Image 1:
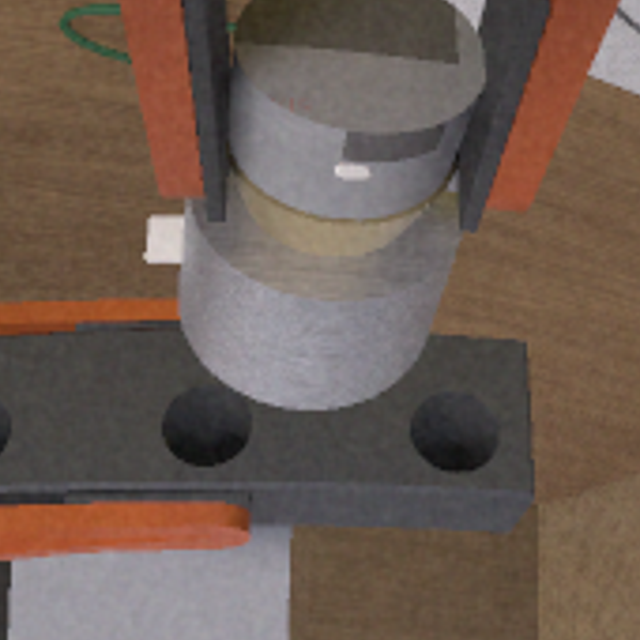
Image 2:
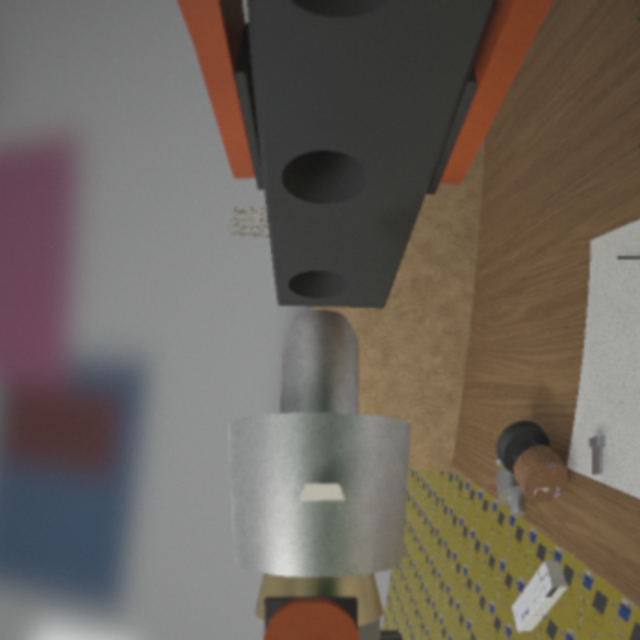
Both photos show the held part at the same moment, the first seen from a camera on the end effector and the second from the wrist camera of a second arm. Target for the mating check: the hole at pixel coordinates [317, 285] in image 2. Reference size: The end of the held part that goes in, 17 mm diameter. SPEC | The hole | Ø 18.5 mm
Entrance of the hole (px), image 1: (455, 431)
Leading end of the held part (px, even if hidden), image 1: (292, 365)
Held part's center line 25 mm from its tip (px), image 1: (306, 294)
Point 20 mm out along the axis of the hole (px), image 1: (473, 390)
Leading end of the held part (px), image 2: (320, 318)
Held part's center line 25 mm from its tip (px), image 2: (319, 429)
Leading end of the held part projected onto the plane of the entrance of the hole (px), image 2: (322, 222)
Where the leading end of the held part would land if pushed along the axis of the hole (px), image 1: (291, 424)
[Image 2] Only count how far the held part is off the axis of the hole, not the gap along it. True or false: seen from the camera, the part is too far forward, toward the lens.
True
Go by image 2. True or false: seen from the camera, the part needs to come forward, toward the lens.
False
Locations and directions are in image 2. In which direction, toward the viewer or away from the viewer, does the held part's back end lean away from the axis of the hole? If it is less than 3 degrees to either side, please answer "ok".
Away
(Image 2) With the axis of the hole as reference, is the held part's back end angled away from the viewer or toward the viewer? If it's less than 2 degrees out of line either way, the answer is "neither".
Away
